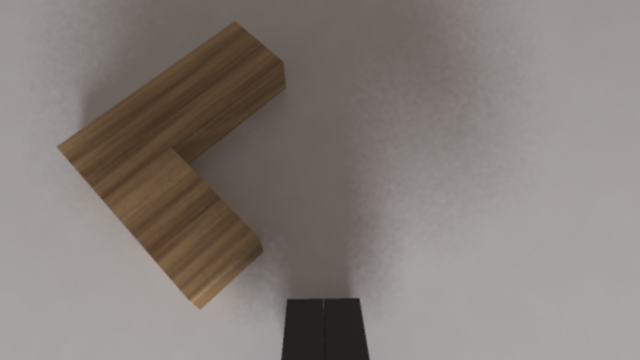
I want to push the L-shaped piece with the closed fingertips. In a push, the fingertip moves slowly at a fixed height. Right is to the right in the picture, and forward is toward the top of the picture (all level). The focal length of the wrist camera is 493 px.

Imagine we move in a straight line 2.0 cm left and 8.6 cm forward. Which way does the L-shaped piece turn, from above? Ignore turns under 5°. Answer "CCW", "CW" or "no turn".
CCW

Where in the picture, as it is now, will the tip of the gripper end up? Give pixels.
[263, 70]
